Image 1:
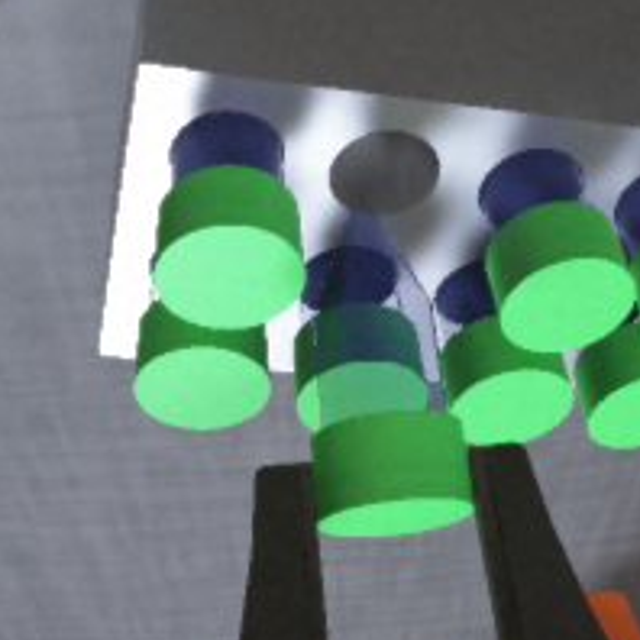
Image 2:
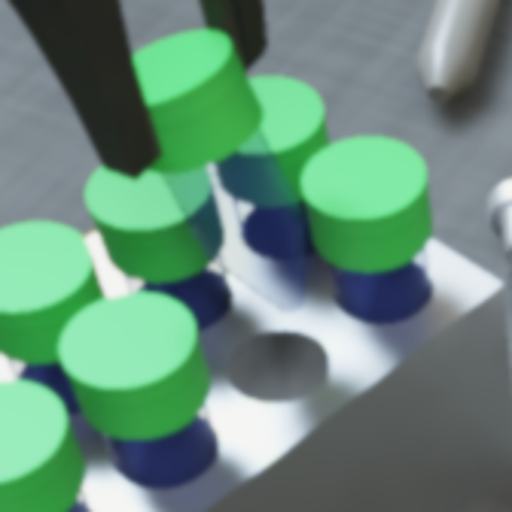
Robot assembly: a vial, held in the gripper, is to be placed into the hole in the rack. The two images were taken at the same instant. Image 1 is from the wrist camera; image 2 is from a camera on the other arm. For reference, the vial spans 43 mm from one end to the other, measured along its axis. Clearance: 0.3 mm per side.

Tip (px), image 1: [360, 216]
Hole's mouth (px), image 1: [384, 174]
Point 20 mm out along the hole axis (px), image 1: [402, 273]
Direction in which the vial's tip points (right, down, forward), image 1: [-0.07, -0.81, 0.58]
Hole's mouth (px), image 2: [278, 366]
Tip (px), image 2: [293, 306]
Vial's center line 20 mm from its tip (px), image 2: [237, 201]
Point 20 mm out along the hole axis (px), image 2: [255, 274]
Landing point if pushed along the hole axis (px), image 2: [303, 351]
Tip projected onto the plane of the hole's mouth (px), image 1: [352, 167]
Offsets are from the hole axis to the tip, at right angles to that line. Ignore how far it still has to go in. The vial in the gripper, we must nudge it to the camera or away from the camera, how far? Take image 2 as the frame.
To the camera, 2.2 mm.
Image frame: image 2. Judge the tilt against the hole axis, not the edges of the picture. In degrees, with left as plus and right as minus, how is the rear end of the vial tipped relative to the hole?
+13°
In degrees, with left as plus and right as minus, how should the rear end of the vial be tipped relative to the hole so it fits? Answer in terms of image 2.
-13°
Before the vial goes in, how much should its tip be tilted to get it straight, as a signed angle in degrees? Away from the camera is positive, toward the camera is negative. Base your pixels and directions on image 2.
+12°
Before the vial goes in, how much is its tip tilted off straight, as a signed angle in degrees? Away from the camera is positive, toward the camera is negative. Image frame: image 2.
-12°
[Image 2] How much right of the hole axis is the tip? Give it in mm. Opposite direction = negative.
4.4
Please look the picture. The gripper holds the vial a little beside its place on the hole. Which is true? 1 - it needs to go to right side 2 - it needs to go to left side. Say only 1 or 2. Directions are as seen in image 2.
2
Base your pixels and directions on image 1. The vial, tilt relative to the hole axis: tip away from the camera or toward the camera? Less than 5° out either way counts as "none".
Toward
